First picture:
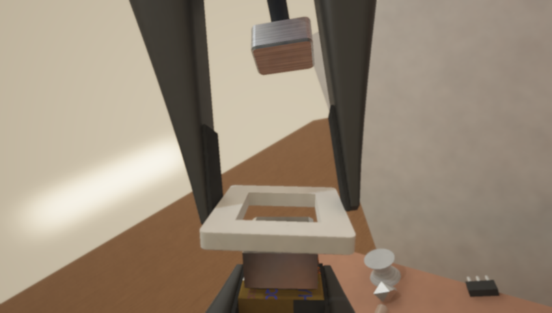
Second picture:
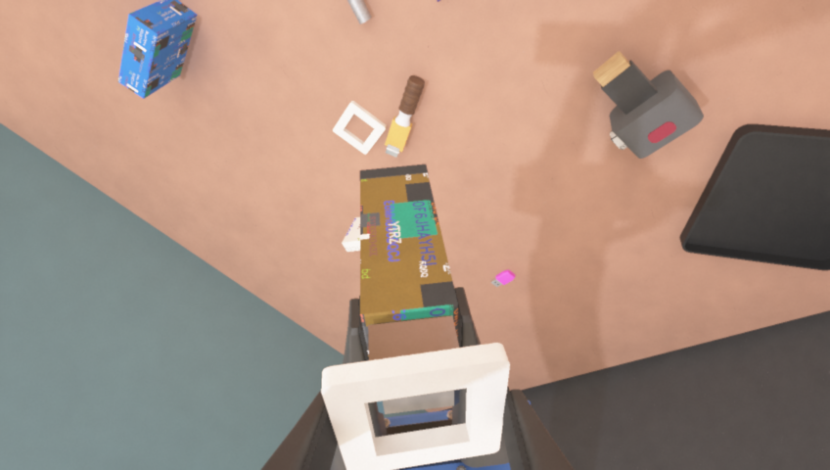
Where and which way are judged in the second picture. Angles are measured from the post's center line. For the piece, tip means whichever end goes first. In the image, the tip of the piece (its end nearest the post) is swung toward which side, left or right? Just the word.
left
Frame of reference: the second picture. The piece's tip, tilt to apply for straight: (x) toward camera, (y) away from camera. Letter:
x
